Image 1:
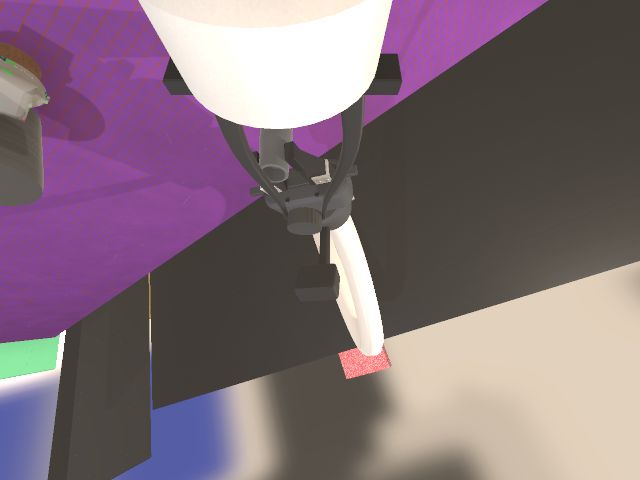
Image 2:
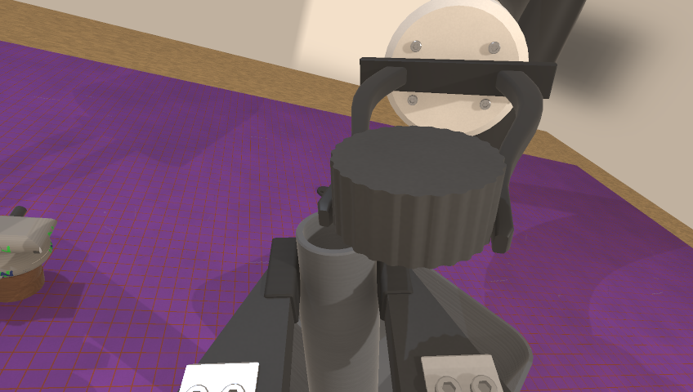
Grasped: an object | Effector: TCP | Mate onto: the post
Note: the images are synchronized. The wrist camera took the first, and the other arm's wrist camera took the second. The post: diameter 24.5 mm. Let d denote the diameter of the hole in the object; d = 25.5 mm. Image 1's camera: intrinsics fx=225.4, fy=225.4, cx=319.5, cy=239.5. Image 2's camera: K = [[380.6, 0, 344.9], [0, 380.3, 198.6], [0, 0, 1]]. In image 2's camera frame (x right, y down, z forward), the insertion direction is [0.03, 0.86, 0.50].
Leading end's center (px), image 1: [304, 215]
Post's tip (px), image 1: [273, 174]
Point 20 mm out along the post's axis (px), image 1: [271, 195]
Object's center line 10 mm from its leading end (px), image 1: [304, 225]
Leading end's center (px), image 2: [410, 217]
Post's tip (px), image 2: [336, 228]
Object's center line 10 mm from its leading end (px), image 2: [414, 171]
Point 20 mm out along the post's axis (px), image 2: [333, 168]
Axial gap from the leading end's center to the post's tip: 24 mm
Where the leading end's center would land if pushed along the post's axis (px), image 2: [404, 307]
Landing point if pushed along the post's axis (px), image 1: [305, 191]
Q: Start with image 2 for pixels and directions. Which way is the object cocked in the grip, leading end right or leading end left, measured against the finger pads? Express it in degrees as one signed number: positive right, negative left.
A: 0
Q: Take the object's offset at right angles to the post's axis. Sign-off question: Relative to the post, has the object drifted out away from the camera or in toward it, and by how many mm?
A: In toward the camera, 31 mm
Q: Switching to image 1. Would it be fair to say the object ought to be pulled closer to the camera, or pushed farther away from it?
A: pulled
